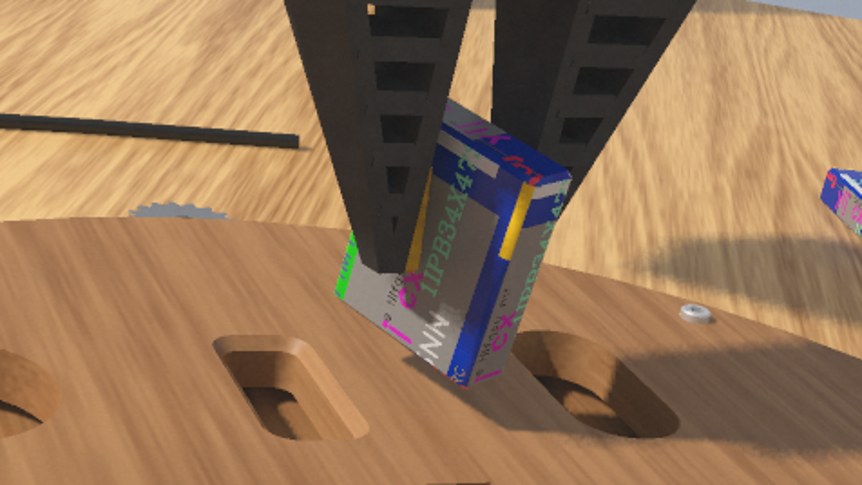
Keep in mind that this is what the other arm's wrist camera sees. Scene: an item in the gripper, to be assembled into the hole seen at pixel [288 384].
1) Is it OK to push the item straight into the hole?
No. Swing the item's rear end 6° left and 6° away from the camera, pivoting on its leading end. Twist it 27° clockwise, as seen from its rear end. Shift the item 15.8 mm left and 5.4 mm toward the camera. Then push it straight in.
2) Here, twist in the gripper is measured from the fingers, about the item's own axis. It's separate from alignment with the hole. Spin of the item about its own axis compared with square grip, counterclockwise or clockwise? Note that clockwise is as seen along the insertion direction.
Counterclockwise
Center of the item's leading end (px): (415, 337)
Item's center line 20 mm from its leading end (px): (456, 207)
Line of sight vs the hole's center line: 65°
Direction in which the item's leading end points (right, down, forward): [-0.22, 0.81, 0.54]
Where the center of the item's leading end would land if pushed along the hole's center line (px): (405, 387)
